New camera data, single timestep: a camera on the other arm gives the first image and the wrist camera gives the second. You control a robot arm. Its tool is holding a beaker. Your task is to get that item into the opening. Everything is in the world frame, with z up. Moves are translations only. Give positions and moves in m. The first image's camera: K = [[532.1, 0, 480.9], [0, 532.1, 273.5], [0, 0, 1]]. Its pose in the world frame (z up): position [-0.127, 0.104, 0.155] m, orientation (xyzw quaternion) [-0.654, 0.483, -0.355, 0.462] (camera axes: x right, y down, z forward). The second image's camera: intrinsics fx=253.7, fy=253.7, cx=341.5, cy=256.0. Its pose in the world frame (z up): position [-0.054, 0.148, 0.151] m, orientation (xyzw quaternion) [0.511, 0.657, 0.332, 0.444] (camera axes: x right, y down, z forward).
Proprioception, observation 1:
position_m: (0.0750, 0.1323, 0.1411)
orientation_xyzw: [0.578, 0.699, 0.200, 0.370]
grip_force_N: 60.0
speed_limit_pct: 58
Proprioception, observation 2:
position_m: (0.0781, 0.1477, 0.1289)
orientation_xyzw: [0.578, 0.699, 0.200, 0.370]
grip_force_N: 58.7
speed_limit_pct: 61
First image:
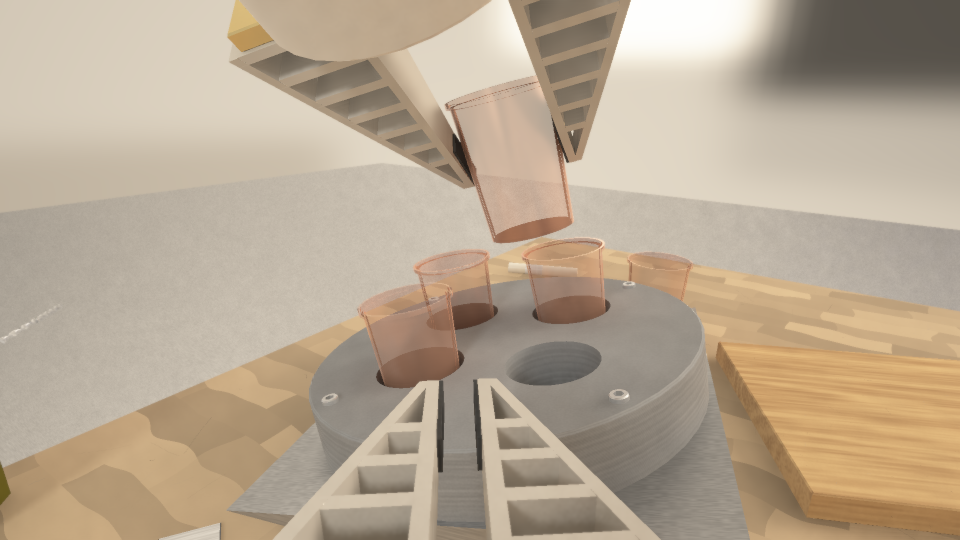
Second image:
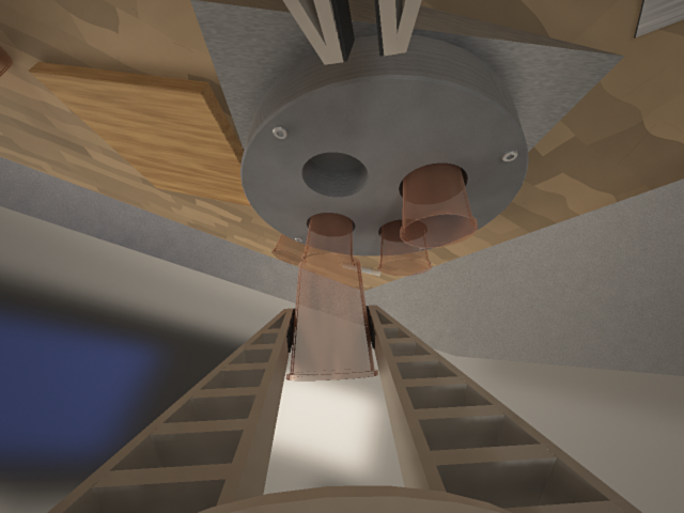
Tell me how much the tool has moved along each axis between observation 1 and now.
(0.0031, 0.0154, -0.0122)
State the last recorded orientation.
[0.578, 0.699, 0.200, 0.370]
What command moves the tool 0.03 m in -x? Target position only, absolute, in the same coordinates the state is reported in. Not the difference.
(0.0481, 0.1477, 0.1289)
